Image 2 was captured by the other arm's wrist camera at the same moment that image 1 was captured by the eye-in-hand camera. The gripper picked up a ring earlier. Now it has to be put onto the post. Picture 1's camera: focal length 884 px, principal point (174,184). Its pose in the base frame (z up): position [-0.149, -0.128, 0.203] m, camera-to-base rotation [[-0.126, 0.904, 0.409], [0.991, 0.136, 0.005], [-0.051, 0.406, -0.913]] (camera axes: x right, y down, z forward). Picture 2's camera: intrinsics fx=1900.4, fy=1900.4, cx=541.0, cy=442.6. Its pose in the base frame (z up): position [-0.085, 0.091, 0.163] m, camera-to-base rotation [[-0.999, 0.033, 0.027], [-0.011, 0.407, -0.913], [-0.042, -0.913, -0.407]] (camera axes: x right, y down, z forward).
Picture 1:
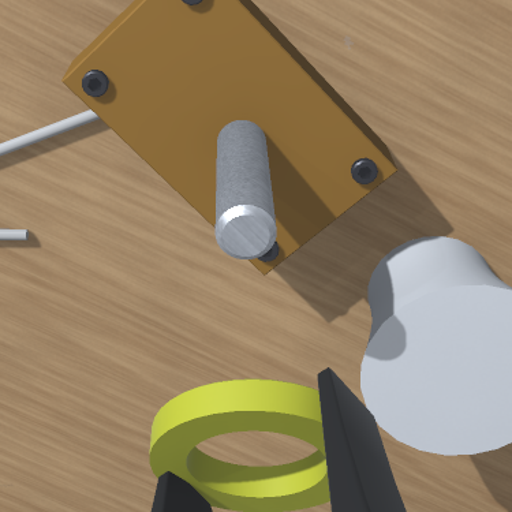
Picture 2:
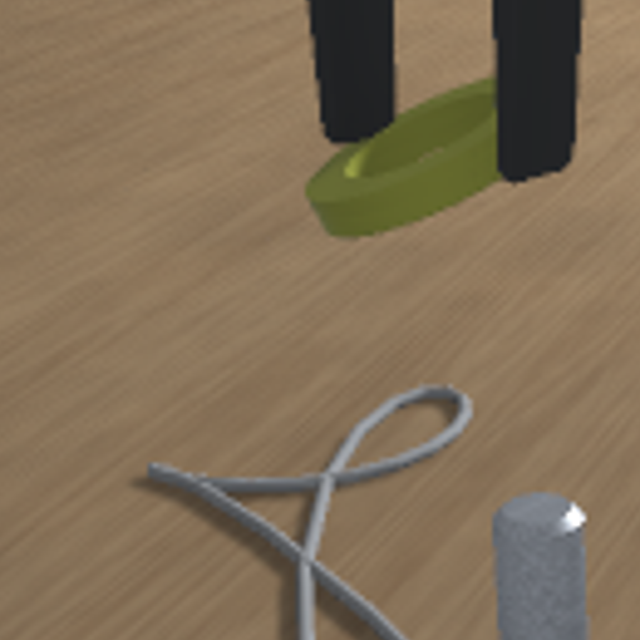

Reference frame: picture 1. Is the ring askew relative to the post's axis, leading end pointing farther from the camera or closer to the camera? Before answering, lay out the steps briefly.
Leading end at (256,434)
10 mm back along its center line: (256,504)
If it were straight, that would be at (258,486)
The difference has a component of 22.3 px farther from the camera
At about 6.01 px/mm, that's 22.3 / 6.01 = 3.7 mm
Its rear end leans asin(3.7 / 10) = 22° that way, so its leading end points closer to the camera
Answer: closer
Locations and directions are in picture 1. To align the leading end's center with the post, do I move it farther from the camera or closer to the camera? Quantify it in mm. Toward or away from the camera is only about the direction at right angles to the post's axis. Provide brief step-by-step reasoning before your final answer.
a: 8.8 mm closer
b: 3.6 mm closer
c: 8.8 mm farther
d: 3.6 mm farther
Picture 1: leading end at (256,434), post at (246,236)
Picture 2: leading end at (441,172), post at (537,508)
Let g be the gap along the axis, d the offset away from picture 1's camera, and s the offset to the right in picture 1
s ≈ 0.1 mm
In picture 1 it looks 27.3 mm out along the axis: 0.46 g + 0.89 d = 27.3
In picture 2 it looks 37.4 mm out along the axis: 0.9 g - 0.07 d - 0.43 s = 37.4
Solving: g = 42.3 mm, d = 8.8 mm
Answer: a
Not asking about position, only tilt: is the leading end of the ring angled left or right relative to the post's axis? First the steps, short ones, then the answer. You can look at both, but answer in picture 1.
Leading end at (256,434)
10 mm back along its center line: (256,504)
If it were straight, that would be at (258,486)
The difference has a component of 3.4 px left
At about 7.8 px/mm, that's 3.4 / 7.8 = 0.4 mm
Its rear end leans asin(0.4 / 10) = 2° that way, so its leading end points right
Answer: right
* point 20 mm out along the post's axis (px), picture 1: (248,294)
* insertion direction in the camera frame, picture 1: [0.05, -0.41, 0.91]
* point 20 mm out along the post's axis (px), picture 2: (529,352)
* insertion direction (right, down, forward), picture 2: [0.04, 0.91, 0.41]
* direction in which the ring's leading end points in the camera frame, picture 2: [0.41, 0.82, 0.40]
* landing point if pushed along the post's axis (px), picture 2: (464,517)
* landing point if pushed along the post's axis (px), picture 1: (248,279)
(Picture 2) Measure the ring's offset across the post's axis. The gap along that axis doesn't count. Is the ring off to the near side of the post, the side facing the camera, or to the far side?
near
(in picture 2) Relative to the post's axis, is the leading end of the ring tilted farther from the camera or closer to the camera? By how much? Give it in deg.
farther, 1°
